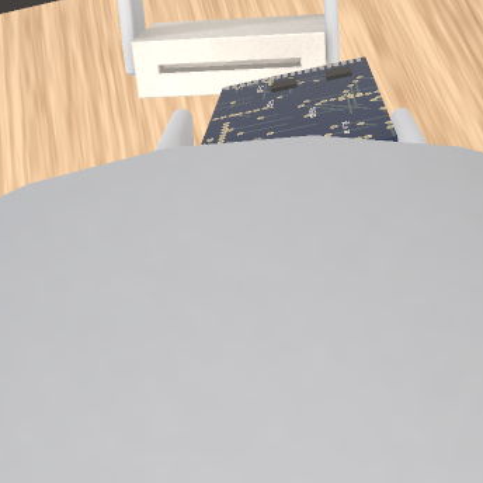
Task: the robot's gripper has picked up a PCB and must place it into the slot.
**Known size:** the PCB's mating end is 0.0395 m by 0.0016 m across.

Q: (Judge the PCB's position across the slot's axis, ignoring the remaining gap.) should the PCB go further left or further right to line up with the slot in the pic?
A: further left
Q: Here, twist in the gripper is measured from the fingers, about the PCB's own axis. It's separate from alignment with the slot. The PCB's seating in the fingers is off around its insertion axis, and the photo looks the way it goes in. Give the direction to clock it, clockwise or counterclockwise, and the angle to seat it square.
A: clockwise, 12.6°
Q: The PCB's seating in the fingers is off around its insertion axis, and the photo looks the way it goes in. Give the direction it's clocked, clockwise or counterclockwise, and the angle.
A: counterclockwise, 12.6°
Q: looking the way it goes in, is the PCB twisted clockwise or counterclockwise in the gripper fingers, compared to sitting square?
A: counterclockwise
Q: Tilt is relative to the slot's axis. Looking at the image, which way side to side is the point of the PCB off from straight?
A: Left
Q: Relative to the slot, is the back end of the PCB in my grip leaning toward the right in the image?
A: Yes
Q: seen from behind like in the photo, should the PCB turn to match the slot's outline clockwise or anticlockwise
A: clockwise
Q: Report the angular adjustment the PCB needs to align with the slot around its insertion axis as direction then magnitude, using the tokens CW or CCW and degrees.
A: CW 9.2
